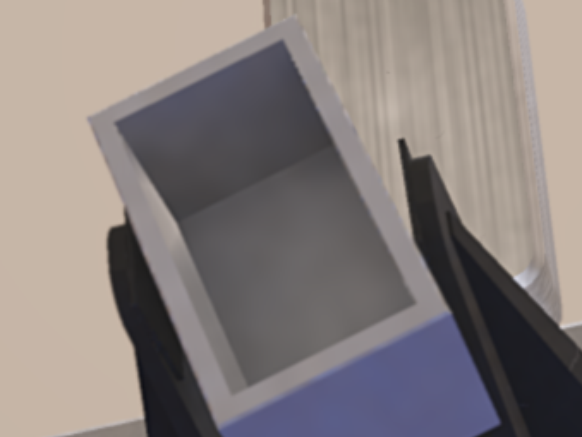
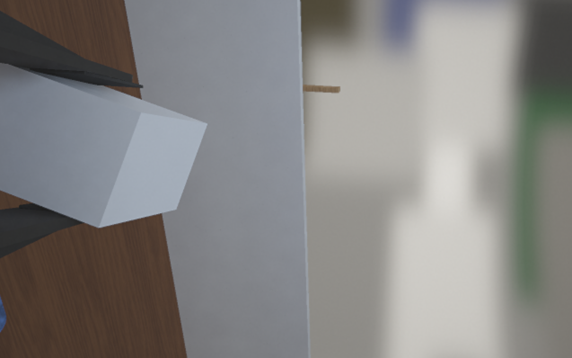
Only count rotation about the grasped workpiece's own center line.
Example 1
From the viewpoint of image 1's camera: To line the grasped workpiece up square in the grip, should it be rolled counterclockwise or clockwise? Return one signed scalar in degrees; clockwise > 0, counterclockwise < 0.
16

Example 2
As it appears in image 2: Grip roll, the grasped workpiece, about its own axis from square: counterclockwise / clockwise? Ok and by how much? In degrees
16° clockwise

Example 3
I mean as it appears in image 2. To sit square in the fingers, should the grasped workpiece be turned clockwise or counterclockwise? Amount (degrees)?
16° counterclockwise

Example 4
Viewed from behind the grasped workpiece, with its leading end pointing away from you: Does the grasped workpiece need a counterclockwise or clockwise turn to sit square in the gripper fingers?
Counterclockwise
